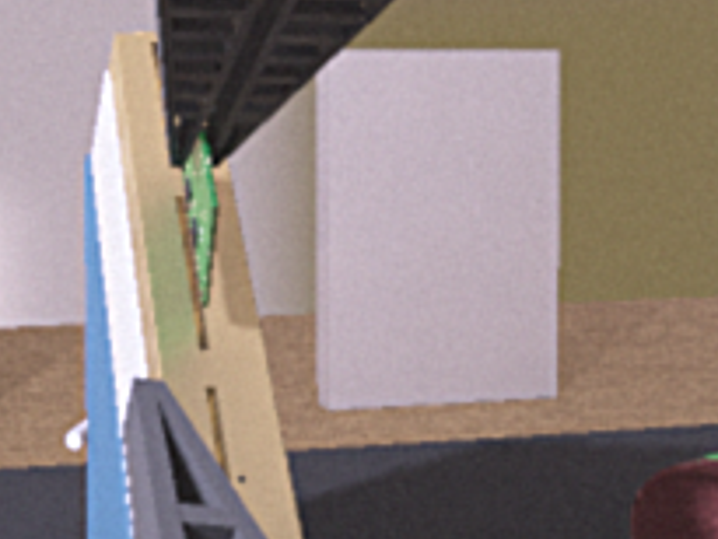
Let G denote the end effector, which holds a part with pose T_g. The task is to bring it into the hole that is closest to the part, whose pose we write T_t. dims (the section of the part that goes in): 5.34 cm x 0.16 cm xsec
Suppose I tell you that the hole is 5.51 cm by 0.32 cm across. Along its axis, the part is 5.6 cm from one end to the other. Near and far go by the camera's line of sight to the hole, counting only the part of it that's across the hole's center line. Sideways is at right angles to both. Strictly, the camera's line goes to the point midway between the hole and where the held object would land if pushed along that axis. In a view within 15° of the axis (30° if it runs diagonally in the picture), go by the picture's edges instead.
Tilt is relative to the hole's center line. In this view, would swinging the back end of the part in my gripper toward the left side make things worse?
Yes

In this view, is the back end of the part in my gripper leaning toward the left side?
Yes

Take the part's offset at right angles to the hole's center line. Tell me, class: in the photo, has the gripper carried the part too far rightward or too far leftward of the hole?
It has carried it too far leftward.

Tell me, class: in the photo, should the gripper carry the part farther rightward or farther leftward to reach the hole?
It should carry it farther rightward.

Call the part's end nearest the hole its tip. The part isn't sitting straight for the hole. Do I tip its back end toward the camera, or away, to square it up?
Away

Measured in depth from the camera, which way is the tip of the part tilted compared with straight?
Away from the camera

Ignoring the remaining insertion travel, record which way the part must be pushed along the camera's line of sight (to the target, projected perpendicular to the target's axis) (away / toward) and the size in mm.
Toward, 9 mm
